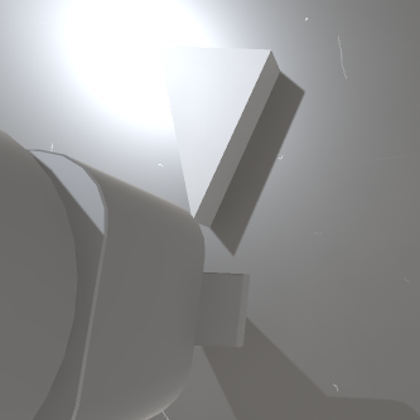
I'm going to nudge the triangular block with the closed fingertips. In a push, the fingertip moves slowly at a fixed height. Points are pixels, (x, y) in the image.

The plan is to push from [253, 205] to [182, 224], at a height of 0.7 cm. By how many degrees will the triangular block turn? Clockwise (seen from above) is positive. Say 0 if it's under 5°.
20
